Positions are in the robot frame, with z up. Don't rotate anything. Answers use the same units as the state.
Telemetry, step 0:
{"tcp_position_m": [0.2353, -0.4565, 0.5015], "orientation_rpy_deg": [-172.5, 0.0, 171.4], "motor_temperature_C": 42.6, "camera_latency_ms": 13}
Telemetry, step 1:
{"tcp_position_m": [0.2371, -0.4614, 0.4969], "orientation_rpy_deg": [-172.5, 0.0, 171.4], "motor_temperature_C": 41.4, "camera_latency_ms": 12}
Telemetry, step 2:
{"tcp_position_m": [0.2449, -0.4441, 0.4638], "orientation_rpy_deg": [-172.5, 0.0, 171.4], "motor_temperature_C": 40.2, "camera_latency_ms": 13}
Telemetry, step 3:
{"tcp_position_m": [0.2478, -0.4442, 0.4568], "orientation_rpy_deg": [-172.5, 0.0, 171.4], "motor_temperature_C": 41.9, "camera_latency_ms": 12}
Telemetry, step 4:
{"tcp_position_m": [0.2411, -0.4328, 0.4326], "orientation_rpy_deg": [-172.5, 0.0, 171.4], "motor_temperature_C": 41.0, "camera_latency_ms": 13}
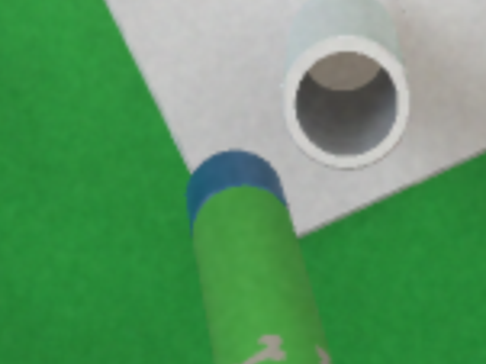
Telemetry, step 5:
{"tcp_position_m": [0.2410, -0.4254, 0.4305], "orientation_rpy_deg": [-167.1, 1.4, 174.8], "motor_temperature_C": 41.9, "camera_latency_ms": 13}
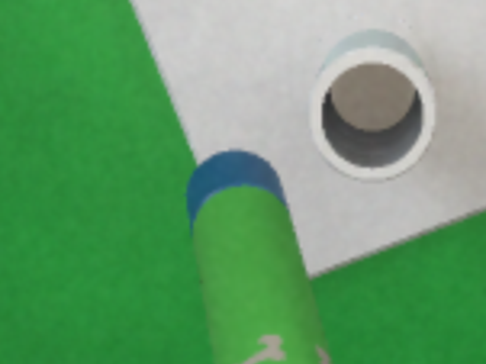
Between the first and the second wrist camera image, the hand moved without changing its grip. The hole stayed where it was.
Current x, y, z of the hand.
[0.2410, -0.4254, 0.4305]
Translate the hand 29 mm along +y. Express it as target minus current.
[0.0000, 0.0290, 0.0000]
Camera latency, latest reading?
13 ms
